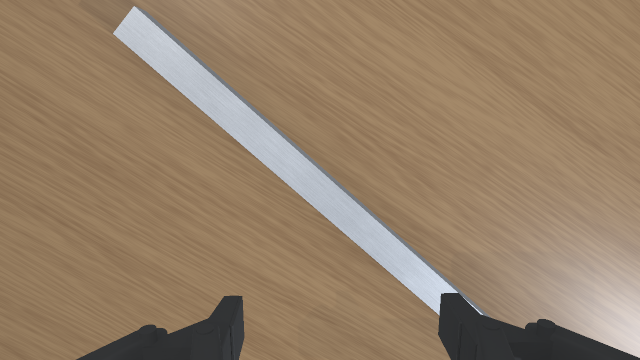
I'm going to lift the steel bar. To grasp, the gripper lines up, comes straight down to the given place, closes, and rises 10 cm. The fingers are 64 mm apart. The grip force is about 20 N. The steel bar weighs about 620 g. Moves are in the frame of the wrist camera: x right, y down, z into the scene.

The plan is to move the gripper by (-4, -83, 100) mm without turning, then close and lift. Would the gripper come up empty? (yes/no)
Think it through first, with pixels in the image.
Open fingertips: (269, 111) and (382, 111)
Their height above the table: 5 mm
Way in: a finger hits the steel bar at (266, 126).
Answer: yes
